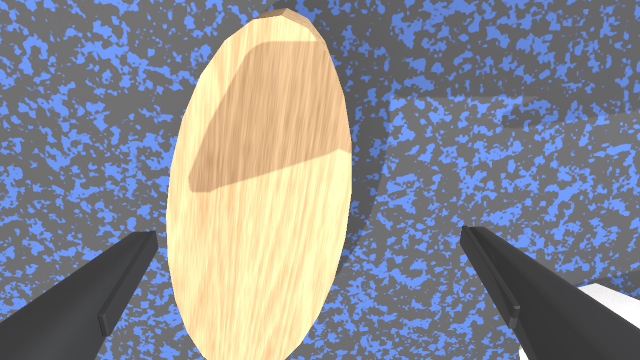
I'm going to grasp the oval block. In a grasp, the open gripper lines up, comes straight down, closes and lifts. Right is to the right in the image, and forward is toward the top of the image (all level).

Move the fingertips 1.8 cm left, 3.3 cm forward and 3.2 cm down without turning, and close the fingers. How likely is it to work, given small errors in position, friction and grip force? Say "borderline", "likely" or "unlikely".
borderline
